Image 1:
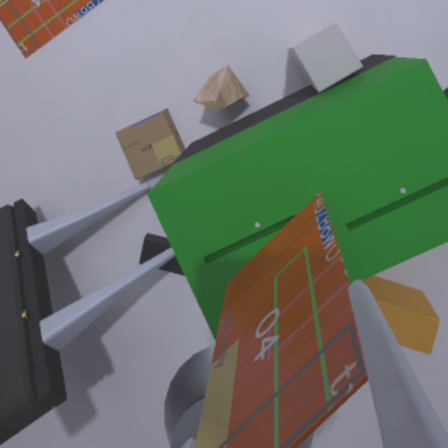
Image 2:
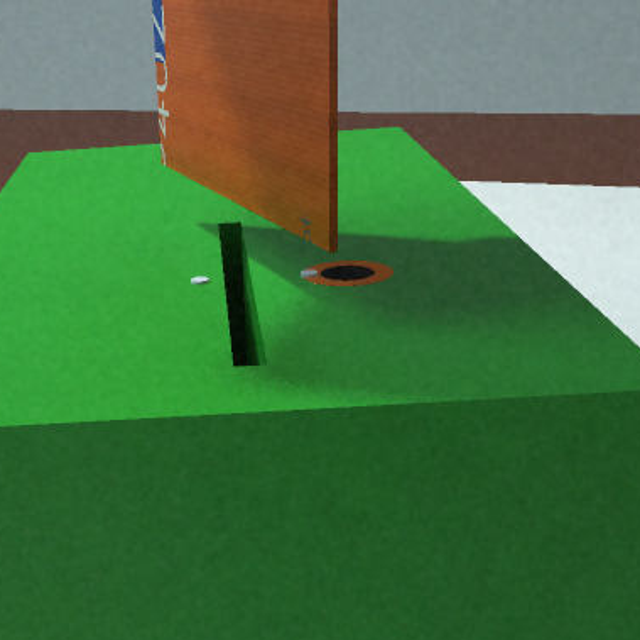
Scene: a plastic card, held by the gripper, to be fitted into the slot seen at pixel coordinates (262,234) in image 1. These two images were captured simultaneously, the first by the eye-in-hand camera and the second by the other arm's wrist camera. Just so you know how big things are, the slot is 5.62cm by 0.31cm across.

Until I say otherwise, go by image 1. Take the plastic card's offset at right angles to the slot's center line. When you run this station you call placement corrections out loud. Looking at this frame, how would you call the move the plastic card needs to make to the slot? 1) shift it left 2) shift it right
1

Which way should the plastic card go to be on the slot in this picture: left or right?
left

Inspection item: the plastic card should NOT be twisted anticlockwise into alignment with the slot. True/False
True

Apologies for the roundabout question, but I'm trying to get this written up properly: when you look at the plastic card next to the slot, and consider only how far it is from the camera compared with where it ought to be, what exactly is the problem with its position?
It's too close to the camera
